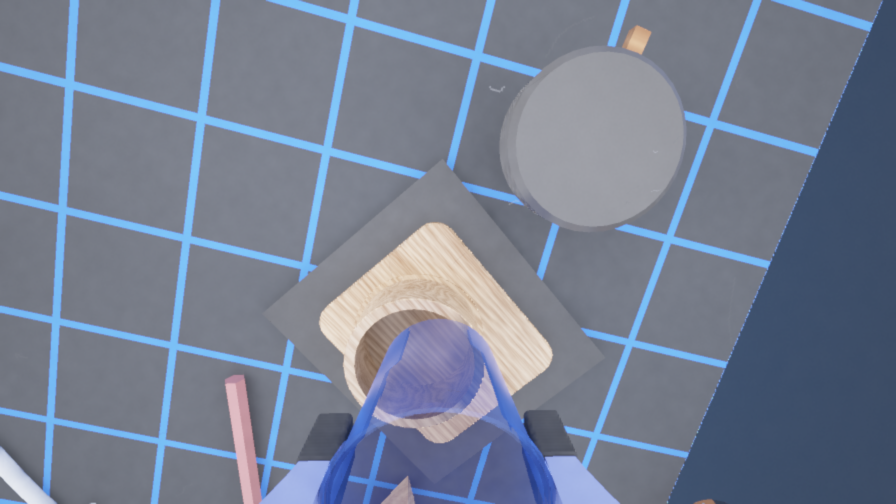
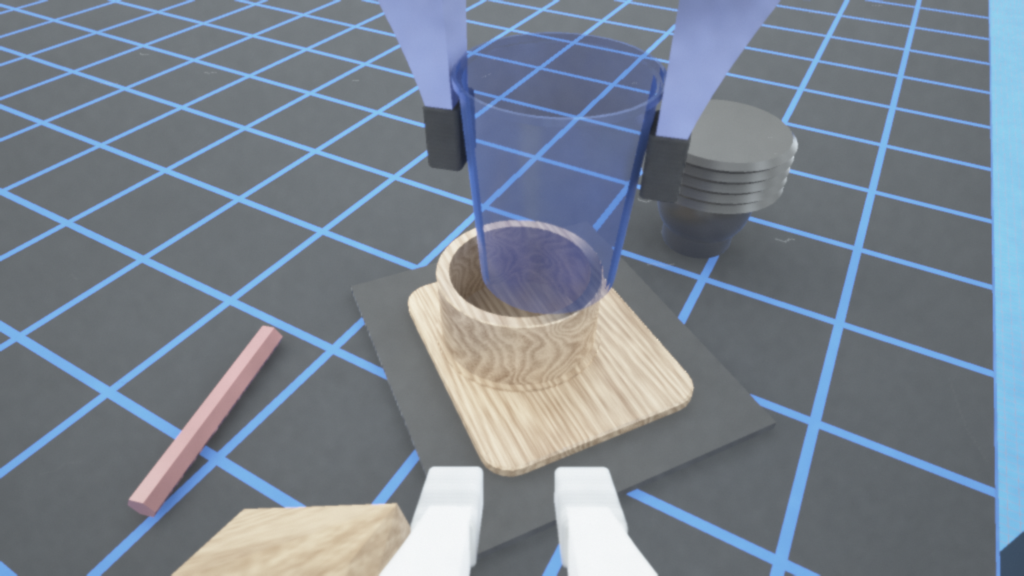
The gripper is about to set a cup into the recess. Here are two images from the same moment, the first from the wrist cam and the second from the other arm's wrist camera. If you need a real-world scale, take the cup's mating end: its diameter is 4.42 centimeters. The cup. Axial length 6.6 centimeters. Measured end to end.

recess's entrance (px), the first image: x=414, y=366
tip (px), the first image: x=439, y=371
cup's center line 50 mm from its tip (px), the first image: x=438, y=464
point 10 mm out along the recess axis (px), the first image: x=412, y=379
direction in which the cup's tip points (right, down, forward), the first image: [-0.03, -0.21, 0.98]
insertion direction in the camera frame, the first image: [-0.03, -0.21, 0.98]
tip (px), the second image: x=548, y=268
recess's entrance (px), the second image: x=519, y=268
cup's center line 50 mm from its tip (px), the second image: x=555, y=128
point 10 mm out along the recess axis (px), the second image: x=520, y=244
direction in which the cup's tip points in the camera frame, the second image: [0.00, 0.74, 0.67]
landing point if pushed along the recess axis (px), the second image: x=547, y=274
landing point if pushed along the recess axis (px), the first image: x=439, y=368

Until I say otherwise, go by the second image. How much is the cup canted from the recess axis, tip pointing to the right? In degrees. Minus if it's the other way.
0

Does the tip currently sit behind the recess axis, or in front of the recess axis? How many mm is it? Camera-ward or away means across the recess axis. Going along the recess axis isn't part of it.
in front, 3.1 mm

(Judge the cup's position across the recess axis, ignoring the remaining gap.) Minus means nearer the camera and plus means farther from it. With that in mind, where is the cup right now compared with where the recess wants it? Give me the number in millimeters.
-3.1 mm
